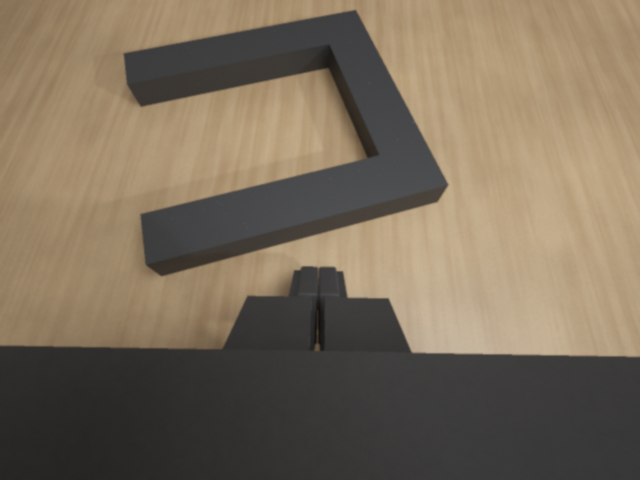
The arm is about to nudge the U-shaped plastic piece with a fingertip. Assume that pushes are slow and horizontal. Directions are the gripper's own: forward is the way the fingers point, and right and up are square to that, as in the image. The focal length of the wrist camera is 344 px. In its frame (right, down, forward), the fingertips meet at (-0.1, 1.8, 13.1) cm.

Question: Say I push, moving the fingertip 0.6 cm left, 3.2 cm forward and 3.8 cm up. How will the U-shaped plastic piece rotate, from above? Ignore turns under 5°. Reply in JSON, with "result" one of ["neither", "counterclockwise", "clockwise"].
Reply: {"result": "neither"}
